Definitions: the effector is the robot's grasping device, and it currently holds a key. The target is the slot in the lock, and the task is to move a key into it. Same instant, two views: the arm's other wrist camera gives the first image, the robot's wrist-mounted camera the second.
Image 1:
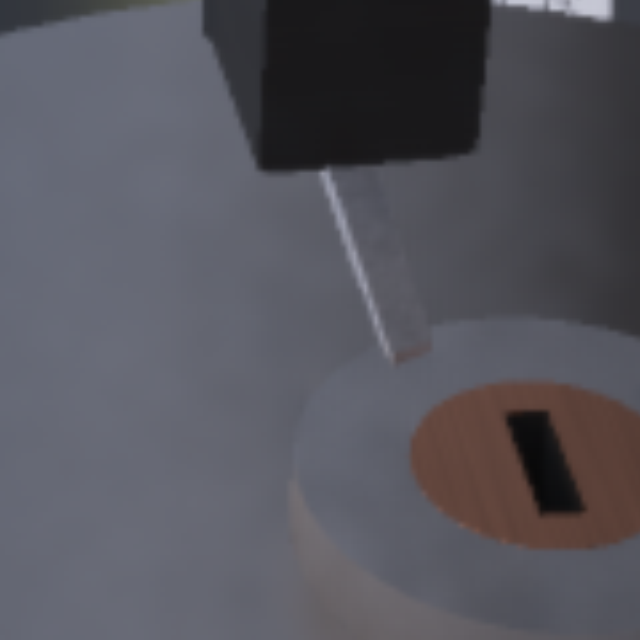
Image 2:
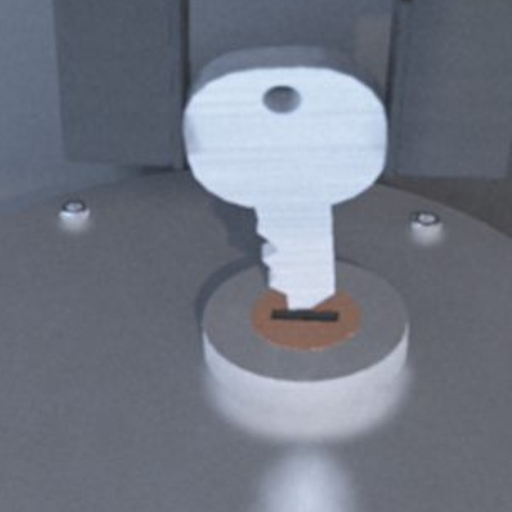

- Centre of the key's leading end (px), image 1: (405, 345)
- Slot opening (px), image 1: (543, 462)
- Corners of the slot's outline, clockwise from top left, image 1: (502, 413), (547, 410), (587, 513), (539, 516)
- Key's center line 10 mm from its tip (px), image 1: (354, 194)
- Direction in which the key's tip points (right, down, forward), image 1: [0.29, 0.84, 0.46]
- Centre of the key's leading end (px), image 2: (299, 300)
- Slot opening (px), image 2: (304, 315)
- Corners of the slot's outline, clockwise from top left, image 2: (272, 308), (339, 311), (338, 322), (270, 319)
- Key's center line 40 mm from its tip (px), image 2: (279, 59)
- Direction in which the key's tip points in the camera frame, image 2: [0.06, 0.66, 0.74]
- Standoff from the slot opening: 8.3 mm
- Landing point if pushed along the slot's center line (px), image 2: (300, 353)
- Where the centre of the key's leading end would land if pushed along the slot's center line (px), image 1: (397, 472)
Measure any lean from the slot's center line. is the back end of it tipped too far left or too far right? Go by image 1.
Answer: left
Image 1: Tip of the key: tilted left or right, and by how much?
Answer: Right by 18°
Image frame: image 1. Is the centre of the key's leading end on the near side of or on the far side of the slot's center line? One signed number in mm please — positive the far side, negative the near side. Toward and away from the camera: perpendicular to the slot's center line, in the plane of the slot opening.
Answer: -2.2
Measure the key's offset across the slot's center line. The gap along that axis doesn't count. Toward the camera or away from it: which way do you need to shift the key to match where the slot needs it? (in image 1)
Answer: Away
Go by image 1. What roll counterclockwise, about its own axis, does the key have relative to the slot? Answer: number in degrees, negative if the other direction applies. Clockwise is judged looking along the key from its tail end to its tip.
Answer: 4
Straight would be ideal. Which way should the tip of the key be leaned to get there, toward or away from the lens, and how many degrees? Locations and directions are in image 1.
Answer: Toward the lens, 4°
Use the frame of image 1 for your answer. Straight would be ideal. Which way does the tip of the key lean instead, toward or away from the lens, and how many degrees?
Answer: Away from the lens, 4°
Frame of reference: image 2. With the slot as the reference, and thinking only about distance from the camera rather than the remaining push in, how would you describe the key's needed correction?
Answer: Further from the camera
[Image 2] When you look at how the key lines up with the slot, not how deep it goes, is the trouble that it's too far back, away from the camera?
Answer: No
